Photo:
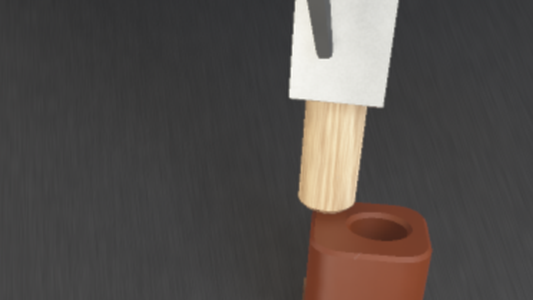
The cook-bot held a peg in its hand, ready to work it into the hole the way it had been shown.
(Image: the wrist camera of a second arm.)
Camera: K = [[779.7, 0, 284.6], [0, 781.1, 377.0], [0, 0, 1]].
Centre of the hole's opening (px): [378, 226]
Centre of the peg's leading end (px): [326, 202]
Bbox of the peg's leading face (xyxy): [303, 191, 348, 213]
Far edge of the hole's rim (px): [379, 214]
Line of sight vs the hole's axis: 66°
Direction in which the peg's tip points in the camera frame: [-0.06, 0.76, 0.64]
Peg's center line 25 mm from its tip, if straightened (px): [332, 139]
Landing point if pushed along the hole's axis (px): [325, 206]
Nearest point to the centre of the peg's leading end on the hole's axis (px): [379, 221]
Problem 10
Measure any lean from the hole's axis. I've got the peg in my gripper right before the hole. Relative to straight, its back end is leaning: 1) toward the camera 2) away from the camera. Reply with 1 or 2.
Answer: 1
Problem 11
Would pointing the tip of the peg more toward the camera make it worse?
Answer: No
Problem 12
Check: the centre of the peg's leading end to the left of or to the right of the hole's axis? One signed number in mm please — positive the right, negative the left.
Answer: -21.3
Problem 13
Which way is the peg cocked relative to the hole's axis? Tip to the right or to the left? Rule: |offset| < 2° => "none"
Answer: none
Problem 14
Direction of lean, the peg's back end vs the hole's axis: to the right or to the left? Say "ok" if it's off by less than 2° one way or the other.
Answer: ok
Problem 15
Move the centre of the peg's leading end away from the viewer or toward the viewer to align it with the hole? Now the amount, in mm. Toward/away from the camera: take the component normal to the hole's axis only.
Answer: Toward, 12.8 mm
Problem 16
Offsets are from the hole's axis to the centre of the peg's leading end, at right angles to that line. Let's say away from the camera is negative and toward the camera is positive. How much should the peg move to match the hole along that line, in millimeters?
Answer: +12.8 mm
